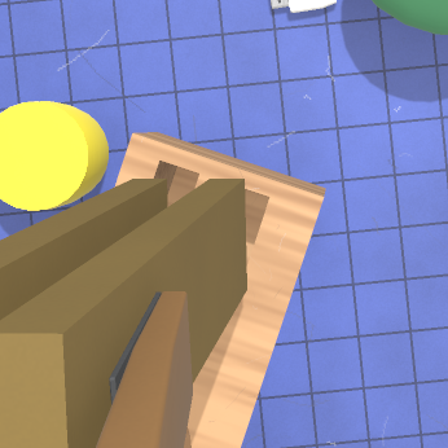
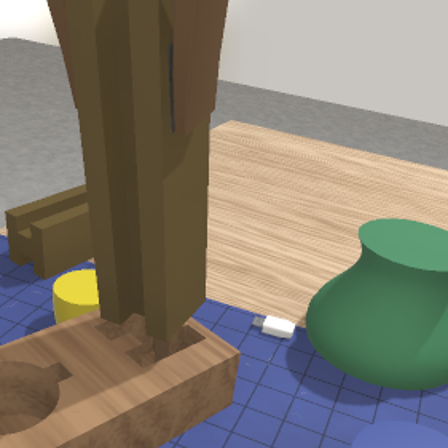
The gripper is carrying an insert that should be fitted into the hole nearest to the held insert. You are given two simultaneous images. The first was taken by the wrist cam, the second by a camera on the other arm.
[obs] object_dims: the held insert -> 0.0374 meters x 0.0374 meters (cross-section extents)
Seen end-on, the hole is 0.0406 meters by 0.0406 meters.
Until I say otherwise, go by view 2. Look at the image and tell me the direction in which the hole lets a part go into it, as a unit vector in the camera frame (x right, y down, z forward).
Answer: [-0.07, 0.81, 0.58]

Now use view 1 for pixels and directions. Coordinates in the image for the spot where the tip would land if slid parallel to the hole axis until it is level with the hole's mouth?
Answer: (197, 228)

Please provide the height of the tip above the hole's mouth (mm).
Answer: 13.1 mm

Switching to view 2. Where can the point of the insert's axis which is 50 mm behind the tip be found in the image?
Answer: (150, 216)

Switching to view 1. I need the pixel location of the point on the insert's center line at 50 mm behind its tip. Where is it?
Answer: (141, 278)

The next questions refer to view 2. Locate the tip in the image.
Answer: (154, 309)

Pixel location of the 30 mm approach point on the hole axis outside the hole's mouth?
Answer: (153, 280)

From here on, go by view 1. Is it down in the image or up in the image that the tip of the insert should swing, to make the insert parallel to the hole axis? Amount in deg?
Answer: down, 5°

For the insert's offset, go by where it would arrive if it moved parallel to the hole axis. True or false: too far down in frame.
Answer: False

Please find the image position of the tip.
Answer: (190, 234)

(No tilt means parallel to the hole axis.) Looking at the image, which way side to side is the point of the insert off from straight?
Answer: Right

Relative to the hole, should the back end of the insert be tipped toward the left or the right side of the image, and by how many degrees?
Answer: Toward the right side, 3 degrees

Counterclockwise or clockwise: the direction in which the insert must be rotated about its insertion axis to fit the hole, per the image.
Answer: clockwise

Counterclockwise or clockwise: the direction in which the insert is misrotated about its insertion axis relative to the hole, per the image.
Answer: counterclockwise

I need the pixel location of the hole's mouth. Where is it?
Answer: (196, 233)

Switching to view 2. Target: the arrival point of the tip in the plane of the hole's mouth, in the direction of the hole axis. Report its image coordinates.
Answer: (152, 331)

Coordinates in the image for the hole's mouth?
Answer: (150, 332)

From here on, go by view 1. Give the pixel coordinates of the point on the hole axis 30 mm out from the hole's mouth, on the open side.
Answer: (177, 248)

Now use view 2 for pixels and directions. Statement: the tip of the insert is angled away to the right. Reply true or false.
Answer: true

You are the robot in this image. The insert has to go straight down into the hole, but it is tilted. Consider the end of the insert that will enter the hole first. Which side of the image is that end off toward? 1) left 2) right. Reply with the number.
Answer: 2
